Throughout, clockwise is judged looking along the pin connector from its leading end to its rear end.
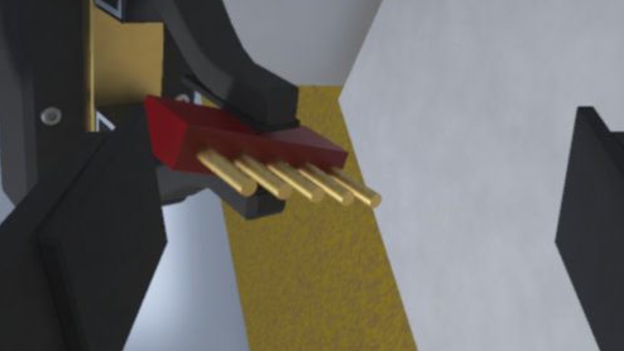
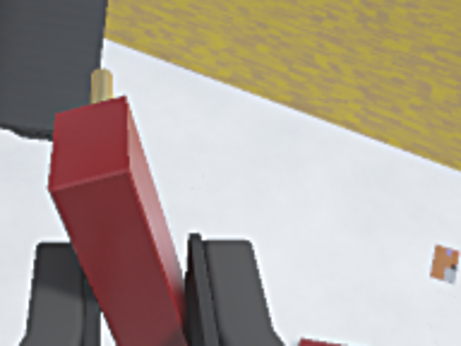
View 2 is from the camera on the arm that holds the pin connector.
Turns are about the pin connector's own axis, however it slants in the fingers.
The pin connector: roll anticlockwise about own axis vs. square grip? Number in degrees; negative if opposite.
-16

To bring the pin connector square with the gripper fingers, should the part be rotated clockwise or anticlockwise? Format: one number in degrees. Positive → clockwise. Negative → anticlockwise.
-16
